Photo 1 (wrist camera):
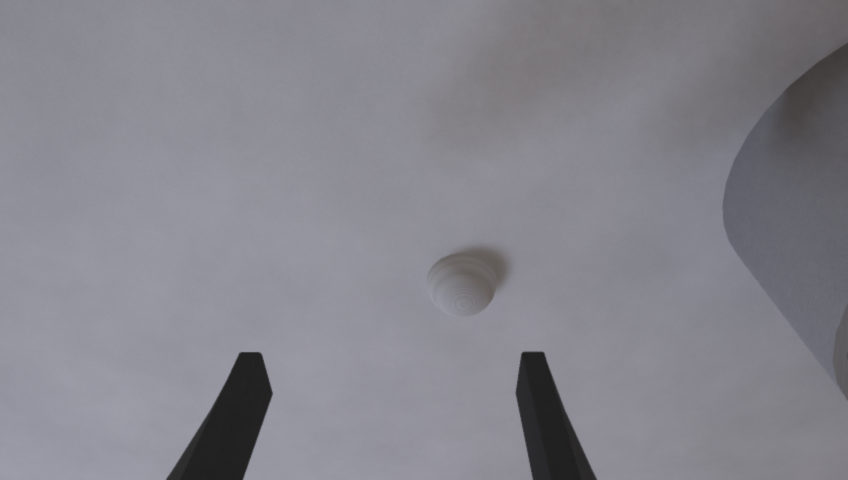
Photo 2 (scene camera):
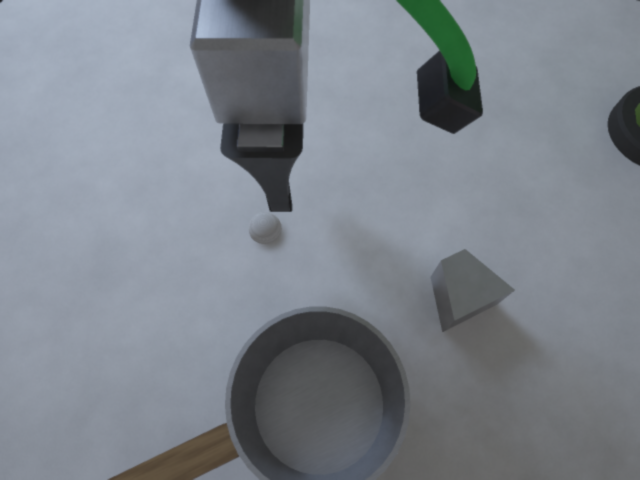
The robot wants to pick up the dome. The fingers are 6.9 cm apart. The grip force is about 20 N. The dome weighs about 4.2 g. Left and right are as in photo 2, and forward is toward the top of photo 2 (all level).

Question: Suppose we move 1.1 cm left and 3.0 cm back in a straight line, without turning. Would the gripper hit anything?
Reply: No.
